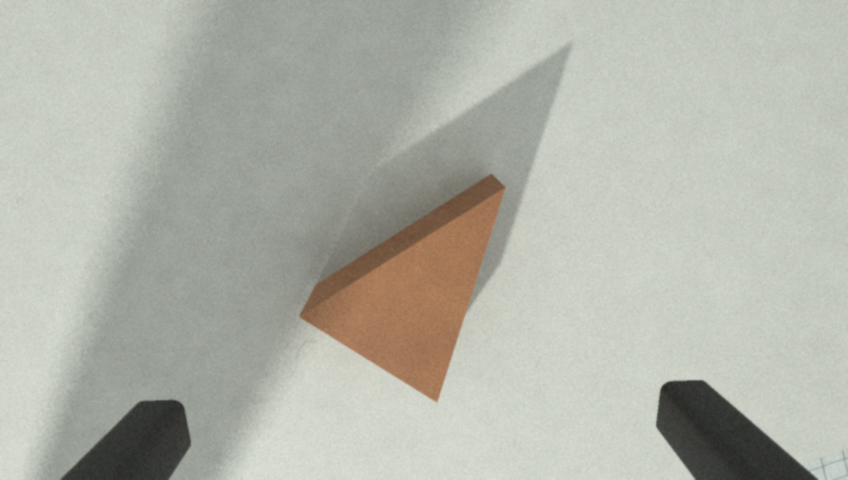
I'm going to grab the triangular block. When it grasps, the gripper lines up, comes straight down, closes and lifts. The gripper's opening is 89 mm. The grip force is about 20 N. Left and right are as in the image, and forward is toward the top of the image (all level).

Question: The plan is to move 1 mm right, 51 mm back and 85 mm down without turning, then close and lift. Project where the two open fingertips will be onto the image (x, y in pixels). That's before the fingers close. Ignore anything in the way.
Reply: (306, 393) and (536, 385)

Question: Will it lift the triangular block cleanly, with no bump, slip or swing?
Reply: No

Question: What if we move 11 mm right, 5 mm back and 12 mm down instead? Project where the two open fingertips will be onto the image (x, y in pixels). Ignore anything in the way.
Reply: (265, 407) and (676, 391)

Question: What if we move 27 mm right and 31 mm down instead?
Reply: (353, 344) and (706, 331)

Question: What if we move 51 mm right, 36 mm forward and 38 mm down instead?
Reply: (448, 195) and (807, 183)

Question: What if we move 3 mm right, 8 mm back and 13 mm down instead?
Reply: (234, 418) and (637, 403)

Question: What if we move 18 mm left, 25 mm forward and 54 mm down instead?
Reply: (197, 225) and (513, 214)
